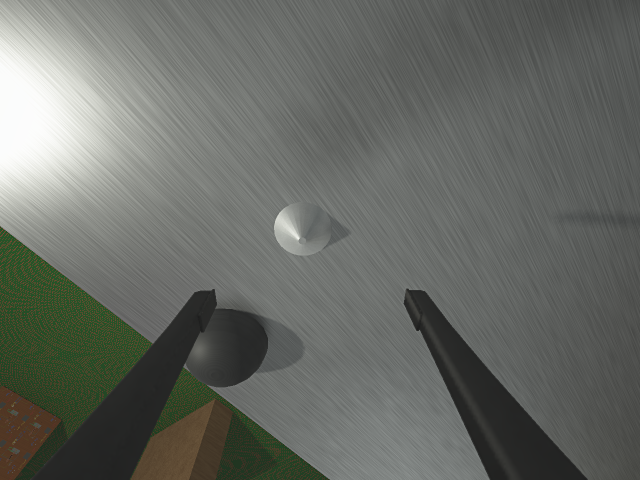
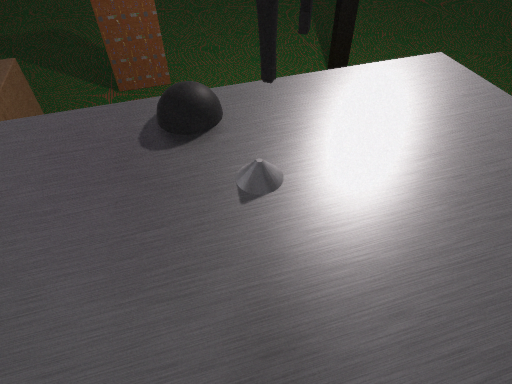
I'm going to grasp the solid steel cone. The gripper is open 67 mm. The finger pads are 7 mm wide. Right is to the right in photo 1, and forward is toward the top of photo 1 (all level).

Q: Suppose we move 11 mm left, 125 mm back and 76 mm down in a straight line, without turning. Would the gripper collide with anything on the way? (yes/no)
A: no
